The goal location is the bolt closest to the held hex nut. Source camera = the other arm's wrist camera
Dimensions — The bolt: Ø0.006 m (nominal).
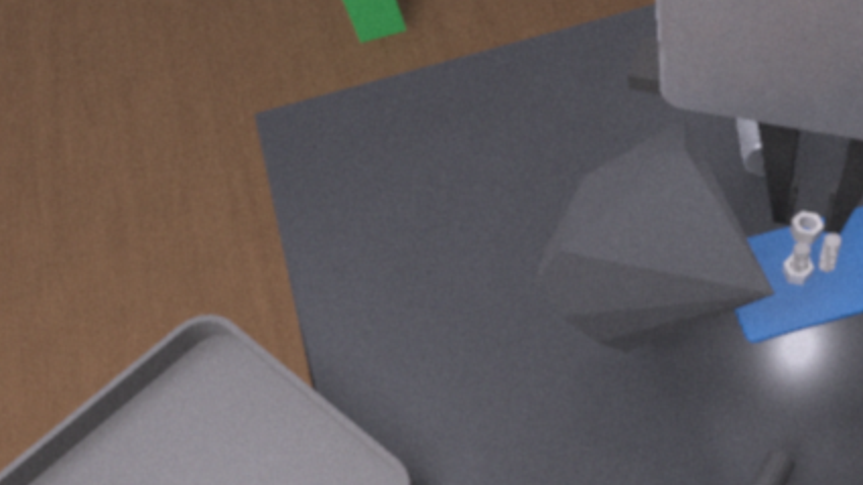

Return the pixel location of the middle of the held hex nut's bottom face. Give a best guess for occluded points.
(804, 233)

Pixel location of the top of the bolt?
(802, 248)

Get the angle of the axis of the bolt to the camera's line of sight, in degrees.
40

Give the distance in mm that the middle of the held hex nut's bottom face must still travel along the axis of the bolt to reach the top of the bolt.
7 mm

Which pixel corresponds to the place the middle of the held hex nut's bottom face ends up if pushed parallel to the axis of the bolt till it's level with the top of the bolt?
(802, 247)

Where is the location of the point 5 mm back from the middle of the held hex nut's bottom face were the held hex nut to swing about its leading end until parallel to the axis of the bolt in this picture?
(806, 224)

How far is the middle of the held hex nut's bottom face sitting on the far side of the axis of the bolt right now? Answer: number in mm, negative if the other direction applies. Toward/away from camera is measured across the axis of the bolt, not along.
1

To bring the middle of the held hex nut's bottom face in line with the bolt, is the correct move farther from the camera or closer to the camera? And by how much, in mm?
1 mm closer
